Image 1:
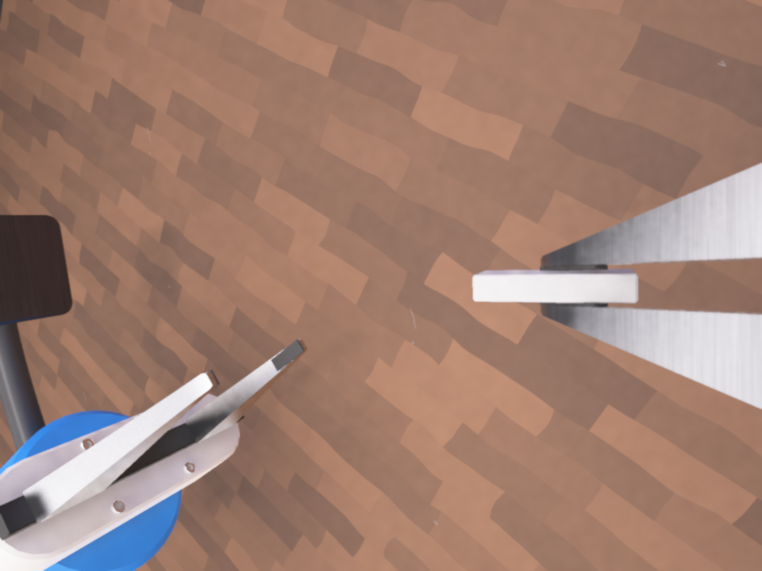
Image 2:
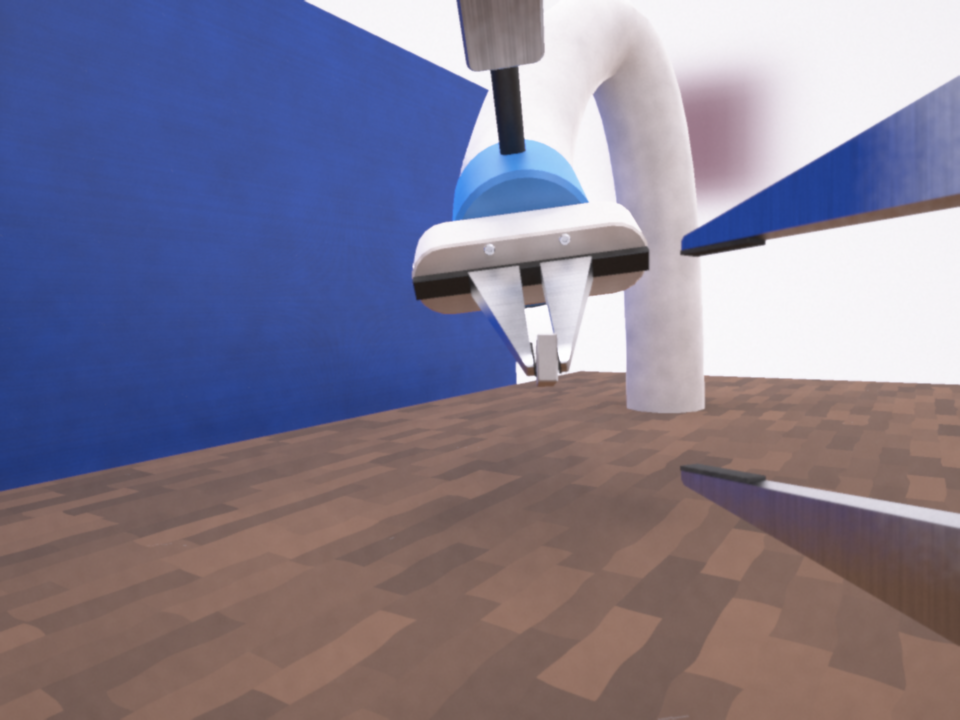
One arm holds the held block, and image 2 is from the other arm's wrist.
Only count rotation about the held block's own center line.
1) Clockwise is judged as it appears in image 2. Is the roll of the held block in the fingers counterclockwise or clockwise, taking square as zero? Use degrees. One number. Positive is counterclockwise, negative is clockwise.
-6
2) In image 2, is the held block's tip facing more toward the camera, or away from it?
toward
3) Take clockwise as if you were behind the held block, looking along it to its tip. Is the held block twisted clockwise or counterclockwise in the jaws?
counterclockwise
